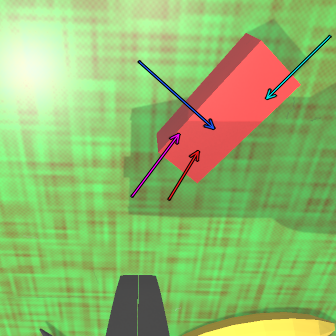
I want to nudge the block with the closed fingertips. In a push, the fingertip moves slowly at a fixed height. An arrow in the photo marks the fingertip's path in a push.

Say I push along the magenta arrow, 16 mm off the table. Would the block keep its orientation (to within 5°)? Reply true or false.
false
